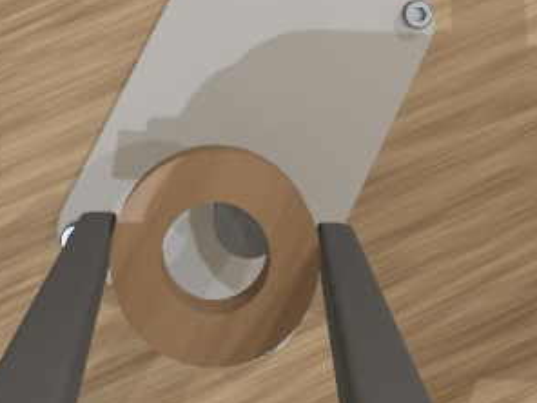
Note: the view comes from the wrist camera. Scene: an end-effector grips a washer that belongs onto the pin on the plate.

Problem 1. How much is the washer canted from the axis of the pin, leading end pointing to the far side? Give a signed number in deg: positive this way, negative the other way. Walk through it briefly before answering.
If it were straight, the washer would be seen about 20° from end-on
It's seen about 22° from end-on
Its back end leans 22 - 20 = 2° to the far side, so its leading end points to the near side
Answer: -2

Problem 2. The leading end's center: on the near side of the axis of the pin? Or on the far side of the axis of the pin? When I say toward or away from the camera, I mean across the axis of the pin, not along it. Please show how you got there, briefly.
Leading end at [215, 245], pin at [248, 221]
Gap along the axis ≈ 2.4 mm
Pushed straight on, it lands at [215, 240]
Its miss has a component of 17.9 px to the far side
Scale that way ≈ 5.85 px/mm
Offset = 17.9 / 5.85 = 3.1 mm
Answer: Far side
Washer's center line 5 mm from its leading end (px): [215, 258]
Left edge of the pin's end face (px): [213, 222]
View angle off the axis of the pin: 18°
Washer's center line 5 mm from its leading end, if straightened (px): [214, 257]
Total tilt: 3°
